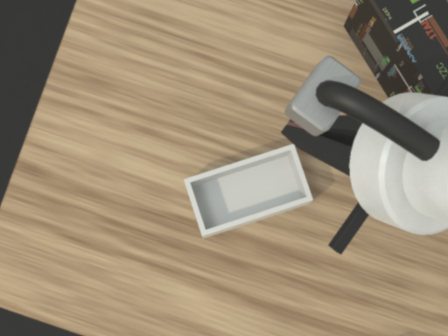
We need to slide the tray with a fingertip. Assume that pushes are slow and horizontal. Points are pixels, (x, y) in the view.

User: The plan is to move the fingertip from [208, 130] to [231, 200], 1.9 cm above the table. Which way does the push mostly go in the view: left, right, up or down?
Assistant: down

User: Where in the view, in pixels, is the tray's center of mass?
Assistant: [247, 192]

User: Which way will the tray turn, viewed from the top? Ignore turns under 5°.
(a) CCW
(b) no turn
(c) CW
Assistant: a
